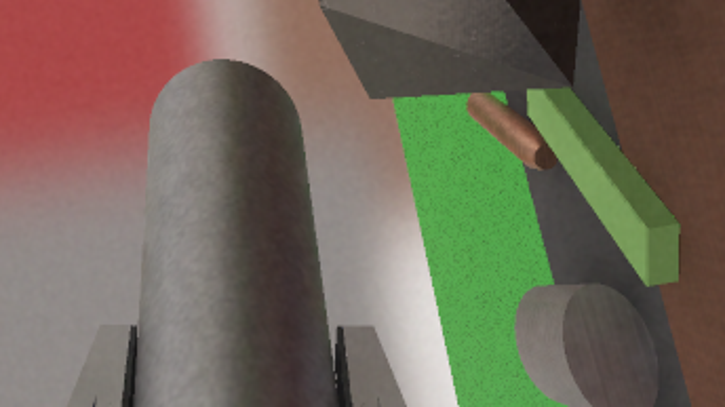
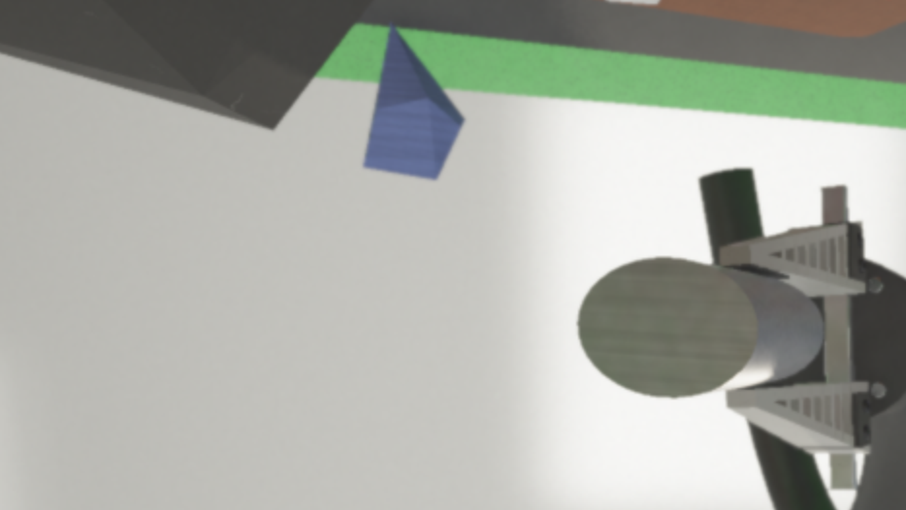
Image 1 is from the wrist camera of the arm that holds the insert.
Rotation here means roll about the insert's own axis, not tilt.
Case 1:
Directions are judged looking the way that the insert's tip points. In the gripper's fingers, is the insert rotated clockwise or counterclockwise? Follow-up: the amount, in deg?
6 degrees counterclockwise

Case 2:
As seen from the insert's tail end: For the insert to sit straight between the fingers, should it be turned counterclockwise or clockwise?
Clockwise
